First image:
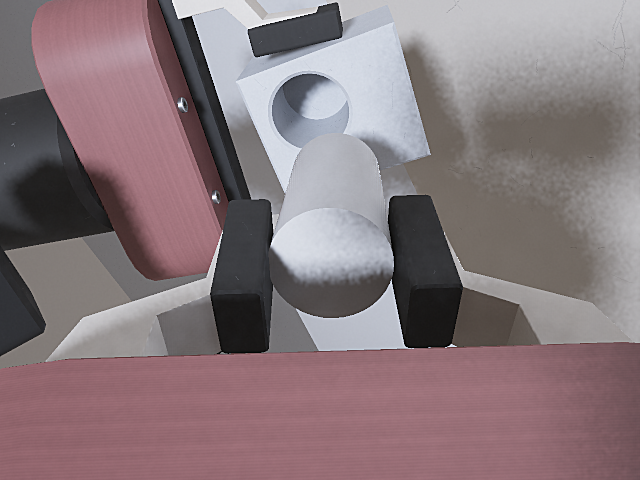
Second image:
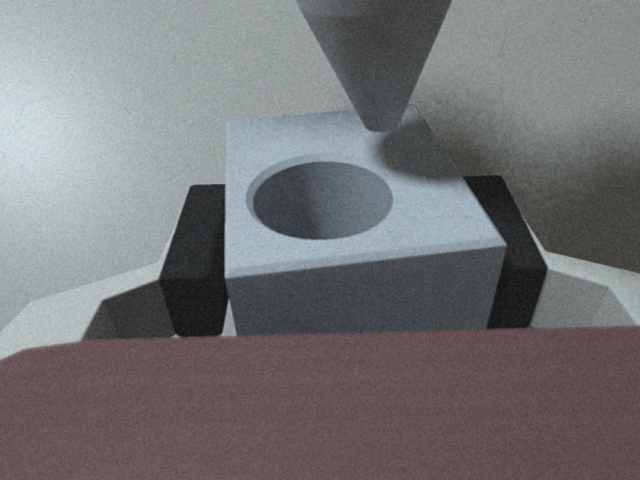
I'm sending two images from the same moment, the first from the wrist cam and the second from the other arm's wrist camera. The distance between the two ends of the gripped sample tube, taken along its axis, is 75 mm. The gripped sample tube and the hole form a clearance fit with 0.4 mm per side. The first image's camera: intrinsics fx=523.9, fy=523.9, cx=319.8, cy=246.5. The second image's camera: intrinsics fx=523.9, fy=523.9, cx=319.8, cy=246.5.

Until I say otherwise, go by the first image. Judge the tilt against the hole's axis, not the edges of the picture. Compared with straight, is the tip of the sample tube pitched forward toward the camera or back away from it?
The tip is pitched back away from the camera.

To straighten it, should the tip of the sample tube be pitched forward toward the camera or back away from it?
The tip should be pitched forward toward the camera.

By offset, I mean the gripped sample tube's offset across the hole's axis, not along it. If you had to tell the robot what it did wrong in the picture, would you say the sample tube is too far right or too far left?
I'd say it's too far right.

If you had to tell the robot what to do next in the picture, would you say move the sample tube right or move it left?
I'd say move it left.

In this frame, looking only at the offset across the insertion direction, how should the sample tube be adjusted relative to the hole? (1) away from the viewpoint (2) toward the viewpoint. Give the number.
2

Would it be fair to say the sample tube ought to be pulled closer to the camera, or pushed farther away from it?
pulled
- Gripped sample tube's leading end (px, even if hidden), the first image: (337, 152)
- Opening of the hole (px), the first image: (310, 114)
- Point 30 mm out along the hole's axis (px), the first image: (302, 148)
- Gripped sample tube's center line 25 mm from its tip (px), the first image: (335, 179)
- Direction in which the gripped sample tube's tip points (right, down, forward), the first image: [0.05, -0.46, 0.89]
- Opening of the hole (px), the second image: (322, 191)
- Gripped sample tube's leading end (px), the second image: (381, 124)
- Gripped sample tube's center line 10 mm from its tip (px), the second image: (379, 69)
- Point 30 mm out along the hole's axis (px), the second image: (315, 20)
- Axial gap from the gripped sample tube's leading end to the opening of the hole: 9 mm
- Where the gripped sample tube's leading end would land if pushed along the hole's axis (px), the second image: (379, 169)
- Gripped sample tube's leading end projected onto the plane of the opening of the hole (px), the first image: (338, 141)

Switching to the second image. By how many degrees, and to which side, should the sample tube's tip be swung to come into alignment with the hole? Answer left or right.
5 degrees, left

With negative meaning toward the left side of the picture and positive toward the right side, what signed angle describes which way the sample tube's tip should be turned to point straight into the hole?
-5°

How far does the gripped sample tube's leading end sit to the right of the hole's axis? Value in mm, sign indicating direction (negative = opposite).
11

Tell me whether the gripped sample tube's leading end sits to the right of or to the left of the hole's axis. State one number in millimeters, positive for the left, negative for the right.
-11

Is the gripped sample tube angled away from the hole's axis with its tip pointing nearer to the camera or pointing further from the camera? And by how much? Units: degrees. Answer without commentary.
1° nearer
